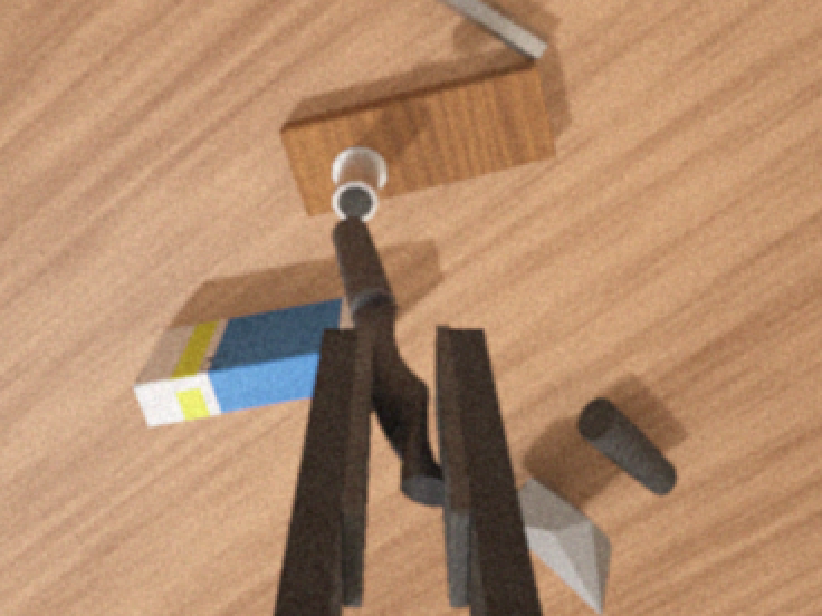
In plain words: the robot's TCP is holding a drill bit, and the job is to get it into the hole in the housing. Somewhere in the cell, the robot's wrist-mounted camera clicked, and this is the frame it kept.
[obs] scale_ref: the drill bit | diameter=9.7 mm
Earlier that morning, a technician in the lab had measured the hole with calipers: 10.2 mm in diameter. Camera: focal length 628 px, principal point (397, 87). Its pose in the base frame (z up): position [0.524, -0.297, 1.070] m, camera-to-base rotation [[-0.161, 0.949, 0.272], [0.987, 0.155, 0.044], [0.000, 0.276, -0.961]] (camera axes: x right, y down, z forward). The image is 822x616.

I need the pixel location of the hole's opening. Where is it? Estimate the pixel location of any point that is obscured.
(355, 203)
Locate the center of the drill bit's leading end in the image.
(350, 232)
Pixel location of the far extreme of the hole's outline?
(352, 219)
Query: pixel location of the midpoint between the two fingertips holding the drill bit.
(403, 362)
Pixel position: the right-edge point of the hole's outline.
(373, 205)
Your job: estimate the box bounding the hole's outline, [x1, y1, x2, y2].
[337, 186, 373, 219]
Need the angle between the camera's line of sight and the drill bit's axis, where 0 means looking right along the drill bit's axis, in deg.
27
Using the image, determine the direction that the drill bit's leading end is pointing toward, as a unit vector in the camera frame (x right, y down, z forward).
[-0.21, -0.22, 0.95]
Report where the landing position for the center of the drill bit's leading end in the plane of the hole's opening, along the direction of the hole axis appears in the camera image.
(354, 204)
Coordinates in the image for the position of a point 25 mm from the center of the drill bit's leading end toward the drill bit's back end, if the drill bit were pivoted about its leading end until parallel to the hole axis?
(341, 290)
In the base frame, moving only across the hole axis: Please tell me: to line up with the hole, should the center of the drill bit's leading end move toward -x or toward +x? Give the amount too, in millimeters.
0.6 mm -x
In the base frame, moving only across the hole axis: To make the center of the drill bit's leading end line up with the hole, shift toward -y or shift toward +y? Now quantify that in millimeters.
0.2 mm +y
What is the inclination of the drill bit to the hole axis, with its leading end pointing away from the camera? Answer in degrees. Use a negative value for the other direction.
5
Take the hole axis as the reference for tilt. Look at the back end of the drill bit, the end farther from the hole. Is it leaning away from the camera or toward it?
Toward it
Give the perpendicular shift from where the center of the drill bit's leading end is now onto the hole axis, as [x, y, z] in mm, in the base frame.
[-0.6, 0.2, 0.0]
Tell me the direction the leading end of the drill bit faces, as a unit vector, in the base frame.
[0.08, -0.20, -0.98]
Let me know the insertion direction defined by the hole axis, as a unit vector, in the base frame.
[0.00, 0.00, -1.00]
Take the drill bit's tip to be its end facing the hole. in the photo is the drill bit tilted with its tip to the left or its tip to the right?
left
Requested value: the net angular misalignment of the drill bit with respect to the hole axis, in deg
12
